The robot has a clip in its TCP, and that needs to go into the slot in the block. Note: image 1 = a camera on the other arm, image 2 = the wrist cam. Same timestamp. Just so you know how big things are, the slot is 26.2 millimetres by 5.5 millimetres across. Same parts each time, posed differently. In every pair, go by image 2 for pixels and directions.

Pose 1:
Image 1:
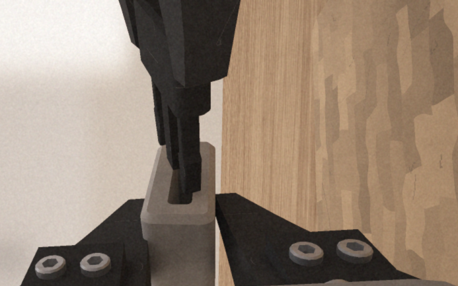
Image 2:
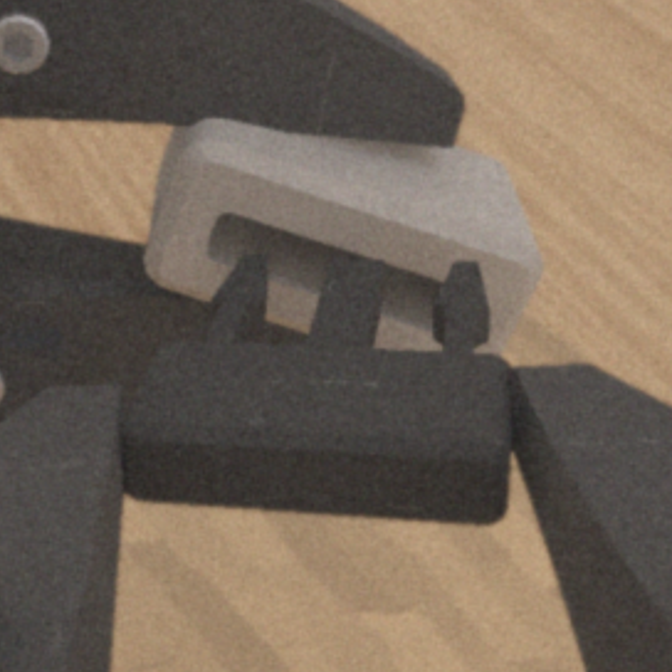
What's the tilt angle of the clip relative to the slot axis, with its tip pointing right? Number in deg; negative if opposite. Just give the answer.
+9
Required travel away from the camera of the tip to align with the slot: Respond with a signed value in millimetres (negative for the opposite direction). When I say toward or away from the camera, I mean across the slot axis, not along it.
+0.6
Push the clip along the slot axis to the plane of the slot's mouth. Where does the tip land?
x=357, y=267

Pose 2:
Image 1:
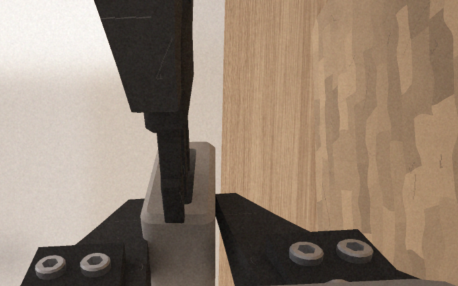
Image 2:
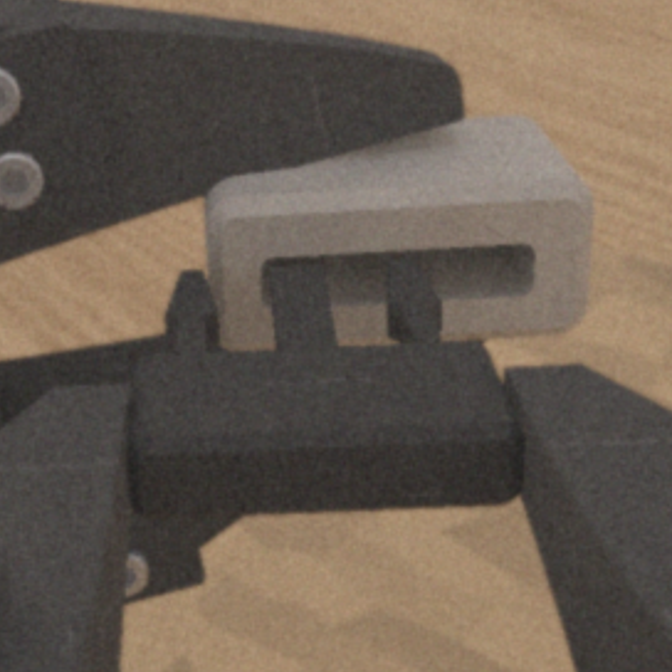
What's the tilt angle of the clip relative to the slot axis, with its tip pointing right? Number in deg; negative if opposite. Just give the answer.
+1
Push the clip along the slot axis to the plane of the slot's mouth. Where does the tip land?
x=295, y=279

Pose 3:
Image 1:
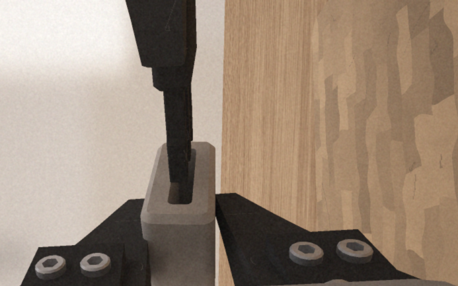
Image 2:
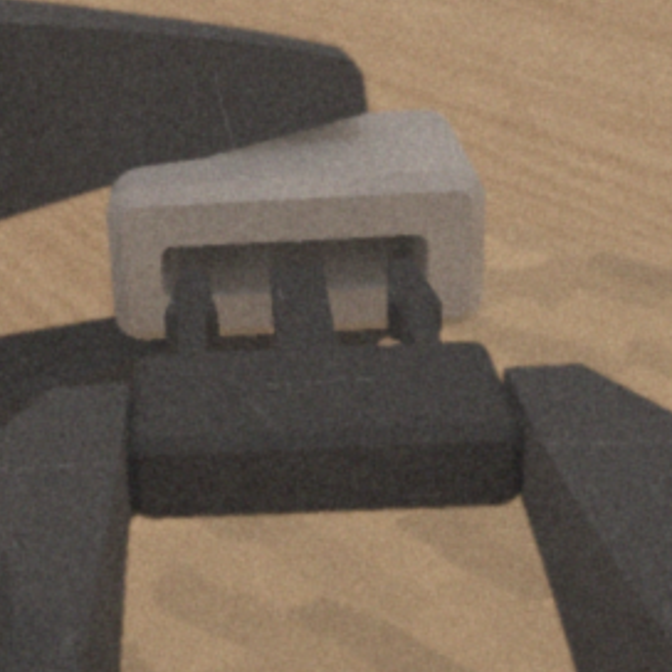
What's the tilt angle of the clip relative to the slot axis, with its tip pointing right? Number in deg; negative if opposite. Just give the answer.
0
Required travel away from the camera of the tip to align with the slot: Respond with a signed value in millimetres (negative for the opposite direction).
0.0
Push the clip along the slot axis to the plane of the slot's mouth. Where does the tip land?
x=294, y=266

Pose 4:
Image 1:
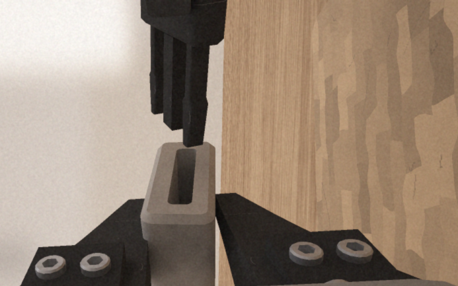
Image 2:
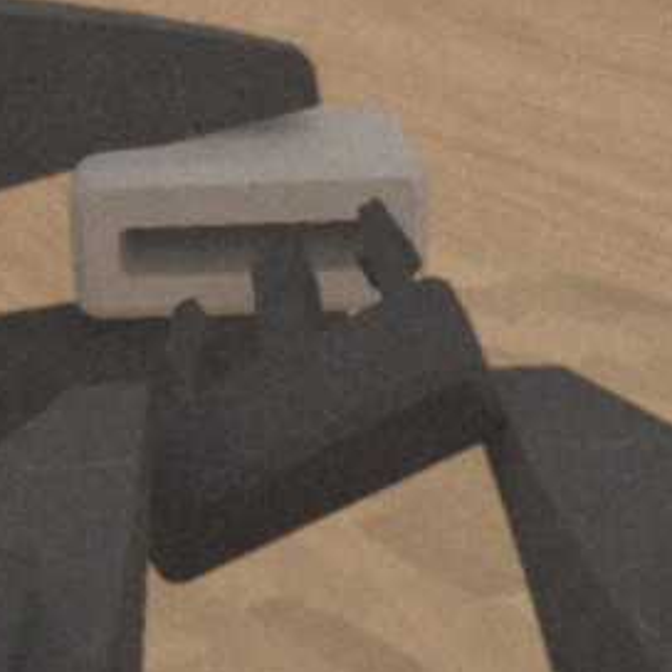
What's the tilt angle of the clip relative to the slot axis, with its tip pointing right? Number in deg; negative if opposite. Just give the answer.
0
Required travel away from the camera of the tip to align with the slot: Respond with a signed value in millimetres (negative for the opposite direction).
+1.4
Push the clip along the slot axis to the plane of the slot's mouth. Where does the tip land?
x=277, y=231

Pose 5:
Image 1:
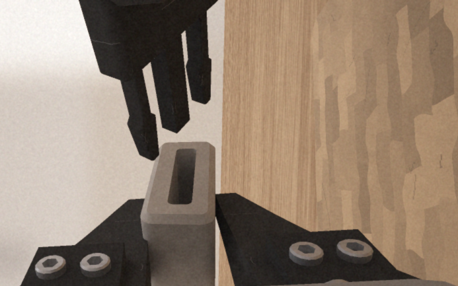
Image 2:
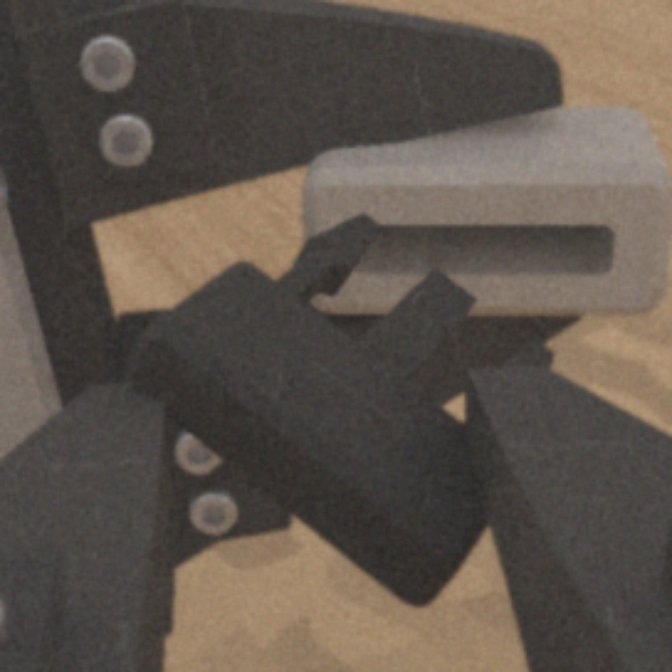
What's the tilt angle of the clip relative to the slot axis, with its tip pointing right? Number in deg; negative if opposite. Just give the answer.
+18
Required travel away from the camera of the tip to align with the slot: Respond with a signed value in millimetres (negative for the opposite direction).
+0.8
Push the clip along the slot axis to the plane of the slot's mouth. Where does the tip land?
x=446, y=244
